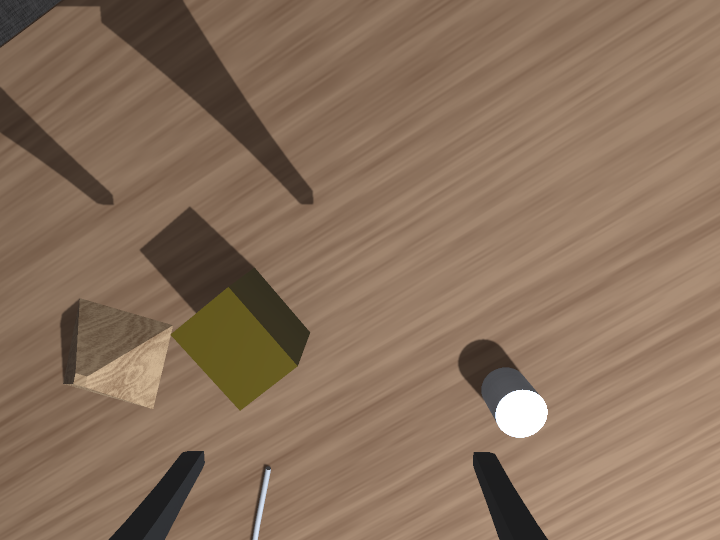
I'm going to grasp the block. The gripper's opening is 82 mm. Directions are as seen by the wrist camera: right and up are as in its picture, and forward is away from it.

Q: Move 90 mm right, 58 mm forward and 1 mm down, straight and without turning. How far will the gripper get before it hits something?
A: All the way
